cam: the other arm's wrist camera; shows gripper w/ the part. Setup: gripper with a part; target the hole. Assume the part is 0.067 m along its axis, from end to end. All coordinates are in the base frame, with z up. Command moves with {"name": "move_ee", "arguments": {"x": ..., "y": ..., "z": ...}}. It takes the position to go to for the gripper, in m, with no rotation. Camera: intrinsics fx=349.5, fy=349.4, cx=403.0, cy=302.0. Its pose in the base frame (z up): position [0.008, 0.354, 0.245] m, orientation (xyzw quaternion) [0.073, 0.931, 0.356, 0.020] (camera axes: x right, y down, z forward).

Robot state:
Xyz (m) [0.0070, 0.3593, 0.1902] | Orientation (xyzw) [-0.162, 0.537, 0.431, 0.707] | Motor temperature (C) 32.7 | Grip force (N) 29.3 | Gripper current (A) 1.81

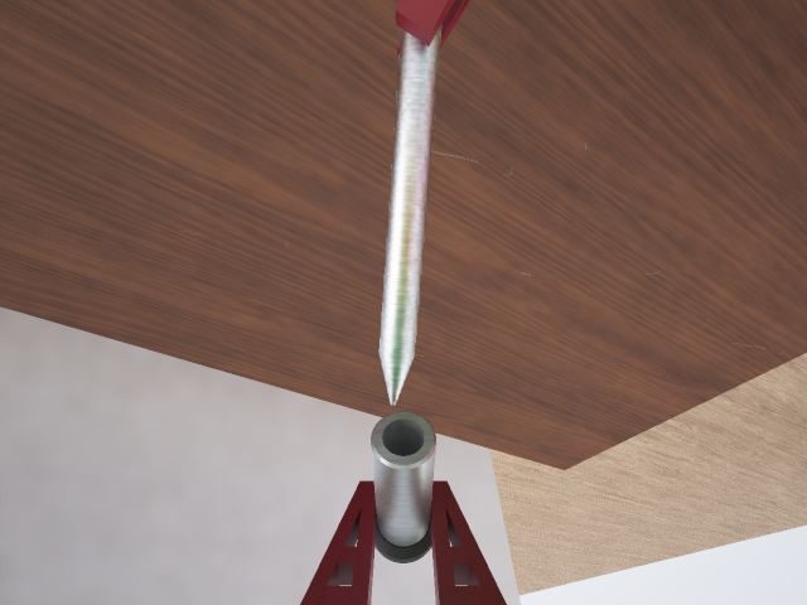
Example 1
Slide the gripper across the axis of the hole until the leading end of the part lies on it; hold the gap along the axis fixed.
{"name": "move_ee", "arguments": {"x": 0.0055, "y": 0.3593, "z": 0.1920}}
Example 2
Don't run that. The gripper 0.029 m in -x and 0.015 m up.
{"name": "move_ee", "arguments": {"x": -0.0220, "y": 0.3593, "z": 0.2052}}
